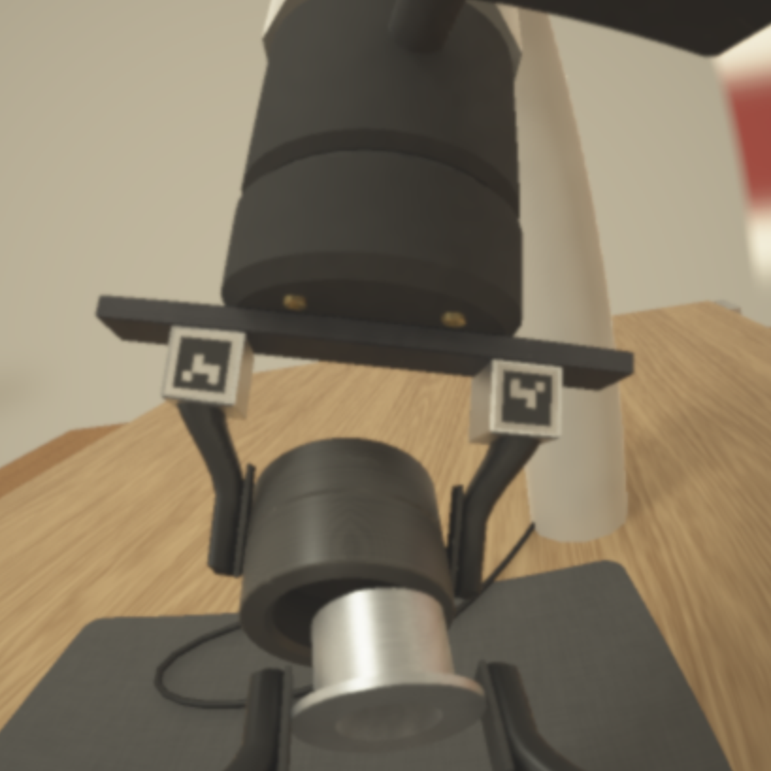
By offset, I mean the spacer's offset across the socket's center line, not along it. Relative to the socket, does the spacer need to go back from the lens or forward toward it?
Back from the lens, 4.9 mm.
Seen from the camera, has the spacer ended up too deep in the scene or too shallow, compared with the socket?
Too shallow
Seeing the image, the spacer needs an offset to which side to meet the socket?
The left
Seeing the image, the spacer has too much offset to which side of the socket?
The right
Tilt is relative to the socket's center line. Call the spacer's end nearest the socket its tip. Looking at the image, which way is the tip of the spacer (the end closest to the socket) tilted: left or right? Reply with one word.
left
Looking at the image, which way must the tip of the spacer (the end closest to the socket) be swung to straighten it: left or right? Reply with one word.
right
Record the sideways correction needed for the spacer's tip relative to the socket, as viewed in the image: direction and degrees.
Right, 3°
